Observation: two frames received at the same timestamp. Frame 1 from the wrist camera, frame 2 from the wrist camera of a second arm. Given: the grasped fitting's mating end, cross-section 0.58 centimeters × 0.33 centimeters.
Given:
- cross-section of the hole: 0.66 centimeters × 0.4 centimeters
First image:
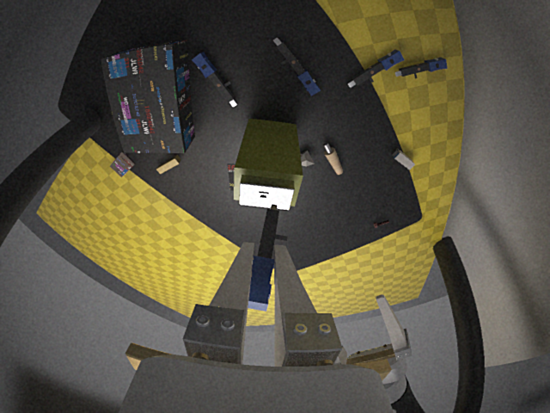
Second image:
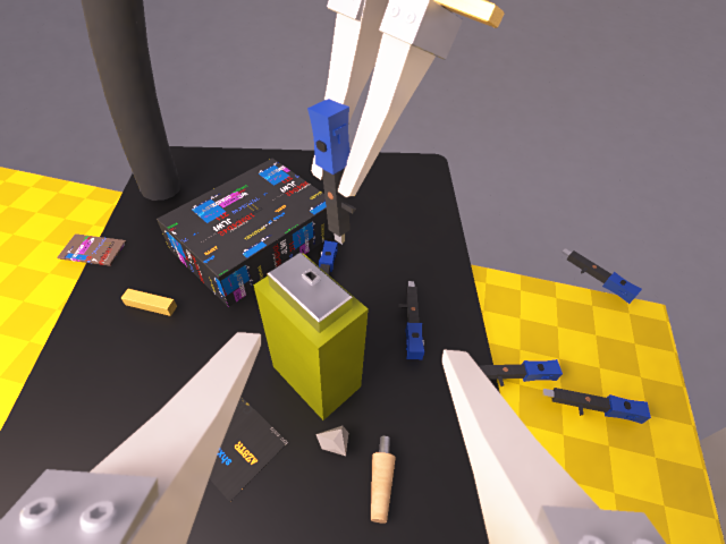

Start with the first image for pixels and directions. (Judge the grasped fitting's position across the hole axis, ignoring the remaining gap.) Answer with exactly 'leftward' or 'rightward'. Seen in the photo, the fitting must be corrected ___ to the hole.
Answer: leftward

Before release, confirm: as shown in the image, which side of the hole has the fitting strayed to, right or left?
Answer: Right

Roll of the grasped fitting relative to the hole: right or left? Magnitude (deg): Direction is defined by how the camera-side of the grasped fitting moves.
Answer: Can't tell exactly from this view: probably between 22° left and 10° right. I'd look again from closer, or from another side.

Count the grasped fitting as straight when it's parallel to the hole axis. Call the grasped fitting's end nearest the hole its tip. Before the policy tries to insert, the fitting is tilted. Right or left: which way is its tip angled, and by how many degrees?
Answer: Right, 6 degrees

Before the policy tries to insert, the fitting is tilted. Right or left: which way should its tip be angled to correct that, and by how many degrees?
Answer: Left, 6 degrees

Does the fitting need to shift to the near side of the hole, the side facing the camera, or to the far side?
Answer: far

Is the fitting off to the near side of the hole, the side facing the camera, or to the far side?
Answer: near
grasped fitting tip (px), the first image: x=274, y=205
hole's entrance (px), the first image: x=263, y=196
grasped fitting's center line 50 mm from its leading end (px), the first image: x=263, y=261
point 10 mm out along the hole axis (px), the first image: x=262, y=204
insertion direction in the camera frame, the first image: [0.04, -0.73, 0.69]
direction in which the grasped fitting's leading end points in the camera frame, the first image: [0.14, -0.71, 0.69]
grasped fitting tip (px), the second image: x=340, y=240
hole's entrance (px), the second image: x=311, y=275
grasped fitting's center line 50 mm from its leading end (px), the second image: x=333, y=165
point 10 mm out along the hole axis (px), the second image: x=310, y=264
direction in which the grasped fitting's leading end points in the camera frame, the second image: [0.03, 0.69, 0.72]
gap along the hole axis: 25.7 mm
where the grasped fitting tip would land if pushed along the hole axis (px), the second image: x=340, y=269
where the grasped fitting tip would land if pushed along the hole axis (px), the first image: x=275, y=183
